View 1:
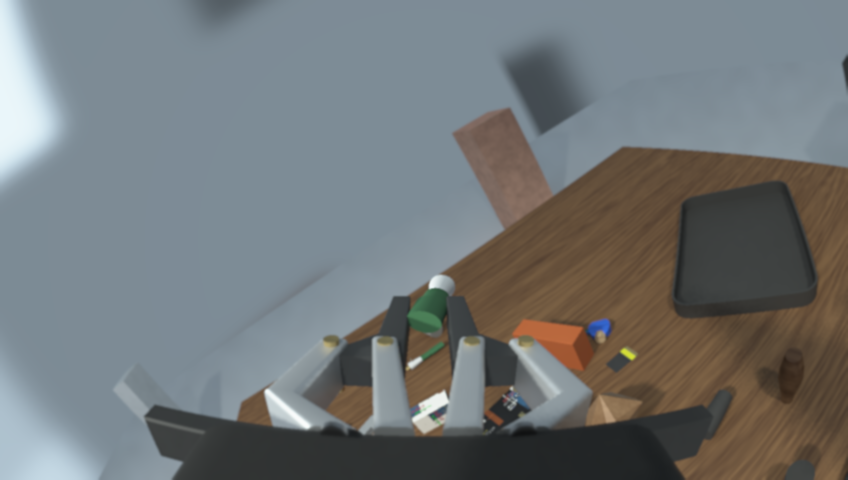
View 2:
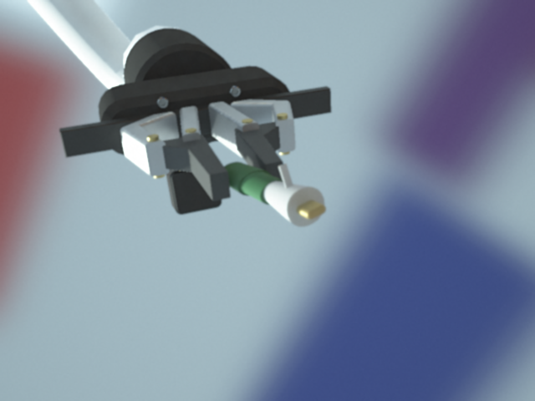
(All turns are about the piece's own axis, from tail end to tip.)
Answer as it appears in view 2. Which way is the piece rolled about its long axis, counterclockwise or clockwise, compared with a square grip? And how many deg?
11 degrees counterclockwise

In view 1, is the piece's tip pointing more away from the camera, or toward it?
Away

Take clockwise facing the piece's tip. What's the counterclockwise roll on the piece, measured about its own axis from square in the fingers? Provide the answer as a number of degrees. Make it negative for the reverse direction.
11

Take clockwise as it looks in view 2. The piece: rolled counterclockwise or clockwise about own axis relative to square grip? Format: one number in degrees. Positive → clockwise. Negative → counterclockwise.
-11

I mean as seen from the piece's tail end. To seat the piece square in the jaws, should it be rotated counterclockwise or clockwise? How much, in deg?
11 degrees counterclockwise

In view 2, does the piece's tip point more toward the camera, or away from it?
Toward
